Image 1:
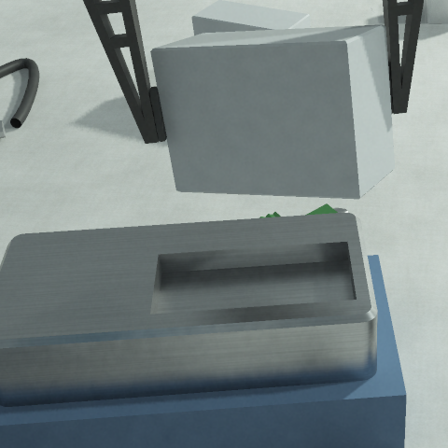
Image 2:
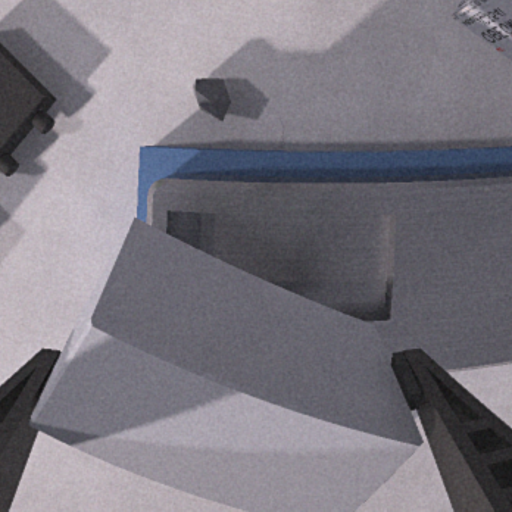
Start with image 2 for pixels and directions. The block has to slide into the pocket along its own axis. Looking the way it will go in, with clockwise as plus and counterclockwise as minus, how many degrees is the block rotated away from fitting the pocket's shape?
+27°
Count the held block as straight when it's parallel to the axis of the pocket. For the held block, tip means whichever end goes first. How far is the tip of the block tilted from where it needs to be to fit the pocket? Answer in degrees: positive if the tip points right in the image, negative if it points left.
-2°
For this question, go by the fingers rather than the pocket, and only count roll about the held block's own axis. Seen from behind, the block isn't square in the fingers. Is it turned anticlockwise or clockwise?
clockwise
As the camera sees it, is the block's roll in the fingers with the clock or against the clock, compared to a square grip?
with the clock
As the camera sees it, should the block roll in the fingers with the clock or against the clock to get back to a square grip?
against the clock
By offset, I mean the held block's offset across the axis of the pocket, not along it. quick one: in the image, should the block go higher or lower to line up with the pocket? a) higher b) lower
a
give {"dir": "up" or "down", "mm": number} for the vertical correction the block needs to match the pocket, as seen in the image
{"dir": "up", "mm": 5.5}
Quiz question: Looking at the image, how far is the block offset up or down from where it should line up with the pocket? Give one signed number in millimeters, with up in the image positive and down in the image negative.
-5.5 mm
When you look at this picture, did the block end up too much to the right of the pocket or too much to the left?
left
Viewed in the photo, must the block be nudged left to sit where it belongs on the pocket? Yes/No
No
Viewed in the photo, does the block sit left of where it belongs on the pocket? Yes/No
Yes
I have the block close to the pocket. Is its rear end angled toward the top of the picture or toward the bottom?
Bottom
